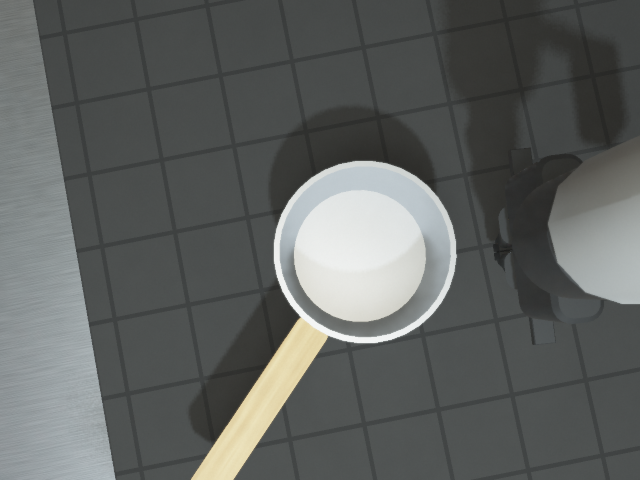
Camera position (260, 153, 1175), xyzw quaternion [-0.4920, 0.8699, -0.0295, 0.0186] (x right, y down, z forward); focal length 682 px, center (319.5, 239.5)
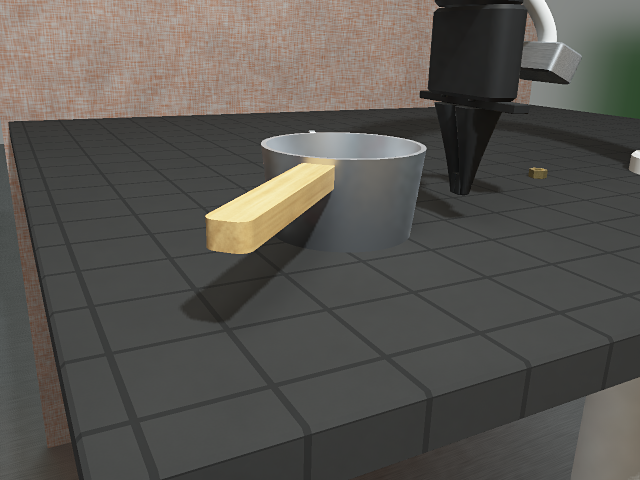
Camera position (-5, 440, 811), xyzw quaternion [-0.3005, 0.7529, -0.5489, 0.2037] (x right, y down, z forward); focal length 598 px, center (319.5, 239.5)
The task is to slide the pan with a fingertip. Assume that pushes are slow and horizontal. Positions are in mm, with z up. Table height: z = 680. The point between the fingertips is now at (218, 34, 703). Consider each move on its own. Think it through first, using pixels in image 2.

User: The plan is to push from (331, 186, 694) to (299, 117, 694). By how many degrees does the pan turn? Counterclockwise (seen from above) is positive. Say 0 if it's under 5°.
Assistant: Center of mass: (337, 198)
Path: (210, 210) to (308, 202)
Looking along the push, its line passes 38 mm left of the center of mass.
Pushing on the left turns it clockwise.
Answer: -26

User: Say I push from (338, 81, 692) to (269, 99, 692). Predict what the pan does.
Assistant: Center of mass: (337, 198)
Path: (304, 188) to (353, 208)
Looking along the push, its line passes 24 mm left of the center of mass.
Pushing on the left turns it clockwise.
Answer: It slides, and turns clockwise by about 20° (seen from above).

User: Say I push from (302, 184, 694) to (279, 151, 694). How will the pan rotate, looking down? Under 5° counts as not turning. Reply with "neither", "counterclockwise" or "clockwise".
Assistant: Center of mass: (337, 198)
Path: (238, 217) to (296, 215)
The line of the push goes through the center of mass.
That leaves almost no lever to turn it.
Answer: neither

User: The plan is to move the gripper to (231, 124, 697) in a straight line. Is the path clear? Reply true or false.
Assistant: Path of the gripper's tip: (459, 192) to (374, 219)
Height above the table: 23 mm to 17 mm
After 31 mm, a finger hits the pan at (420, 144).
Answer: false
